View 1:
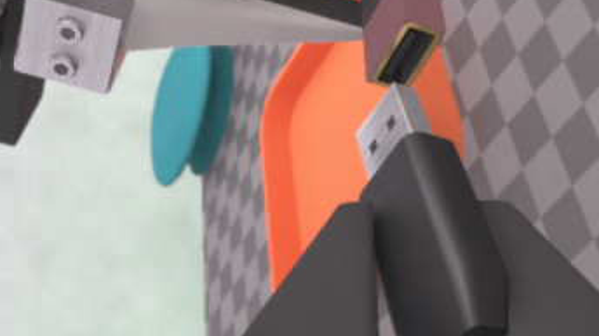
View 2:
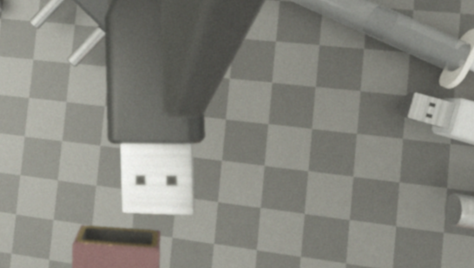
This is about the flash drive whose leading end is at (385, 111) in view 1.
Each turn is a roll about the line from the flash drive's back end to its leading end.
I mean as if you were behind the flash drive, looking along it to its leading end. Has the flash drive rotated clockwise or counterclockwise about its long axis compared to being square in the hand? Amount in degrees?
clockwise, 30°
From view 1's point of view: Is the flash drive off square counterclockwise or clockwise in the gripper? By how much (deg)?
clockwise, 30°
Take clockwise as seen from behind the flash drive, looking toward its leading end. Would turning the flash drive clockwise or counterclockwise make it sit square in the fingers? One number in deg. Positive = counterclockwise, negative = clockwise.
30
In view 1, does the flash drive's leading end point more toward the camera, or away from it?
away
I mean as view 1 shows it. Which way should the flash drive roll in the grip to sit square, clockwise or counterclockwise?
counterclockwise
